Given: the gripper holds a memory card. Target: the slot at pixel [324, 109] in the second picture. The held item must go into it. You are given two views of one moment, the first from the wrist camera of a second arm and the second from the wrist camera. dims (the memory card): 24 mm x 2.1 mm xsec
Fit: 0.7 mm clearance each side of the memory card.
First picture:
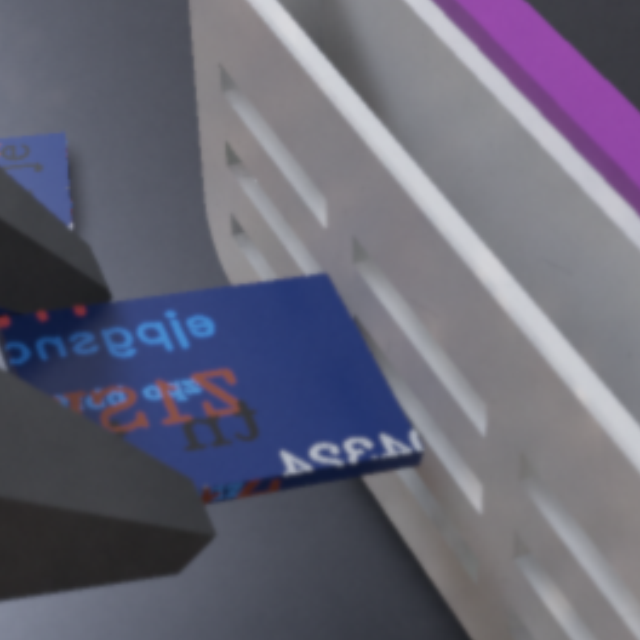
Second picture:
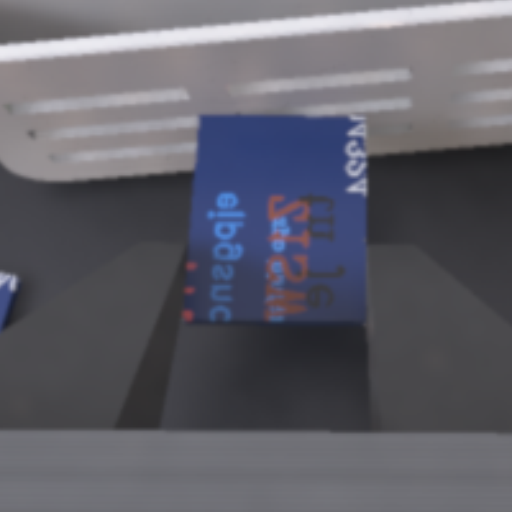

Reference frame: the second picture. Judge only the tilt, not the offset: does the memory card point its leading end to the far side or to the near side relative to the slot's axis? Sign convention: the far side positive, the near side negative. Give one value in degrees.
8
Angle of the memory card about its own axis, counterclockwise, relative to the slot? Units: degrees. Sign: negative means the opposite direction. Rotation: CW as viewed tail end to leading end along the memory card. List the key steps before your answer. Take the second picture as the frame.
Across its leading end, its midline runs from [199, 117] to [364, 118]
Matched to the slot, that would run from [200, 120] to [364, 115]
So it's rolled about 4° clockwise
=> -4
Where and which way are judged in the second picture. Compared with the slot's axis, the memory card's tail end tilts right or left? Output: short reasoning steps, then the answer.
Leading end at [282, 118]
30 mm back along its center line: [275, 309]
If it were straight, that would be at [293, 318]
The difference has a component of 16.0 px left
At about 7.45 px/mm, that's 16.0 / 7.45 = 2.1 mm
Its tail end leans asin(2.1 / 30) = 4° that way, so its leading end points right
=> Left
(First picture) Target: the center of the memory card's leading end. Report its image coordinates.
[373, 365]
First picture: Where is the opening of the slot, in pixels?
[414, 409]
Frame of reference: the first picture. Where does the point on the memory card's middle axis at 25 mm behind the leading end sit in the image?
[107, 407]
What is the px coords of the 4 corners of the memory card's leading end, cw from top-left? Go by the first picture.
[328, 271], [426, 448], [422, 465], [325, 288]
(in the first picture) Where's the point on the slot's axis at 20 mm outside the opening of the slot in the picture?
[207, 478]
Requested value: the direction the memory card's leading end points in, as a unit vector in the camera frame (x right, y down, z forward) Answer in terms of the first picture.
[0.92, -0.16, 0.36]
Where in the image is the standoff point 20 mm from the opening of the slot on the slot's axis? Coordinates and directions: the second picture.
[333, 239]
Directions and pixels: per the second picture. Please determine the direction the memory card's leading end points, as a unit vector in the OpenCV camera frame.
[0.01, -0.90, 0.44]
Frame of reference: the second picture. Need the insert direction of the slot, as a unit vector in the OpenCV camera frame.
[-0.07, -0.95, 0.31]
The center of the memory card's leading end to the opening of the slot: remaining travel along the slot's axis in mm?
1.1 mm
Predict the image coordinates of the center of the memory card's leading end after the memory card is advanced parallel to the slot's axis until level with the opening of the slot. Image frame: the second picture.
[282, 111]
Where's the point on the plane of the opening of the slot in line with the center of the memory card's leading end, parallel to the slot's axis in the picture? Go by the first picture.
[384, 361]
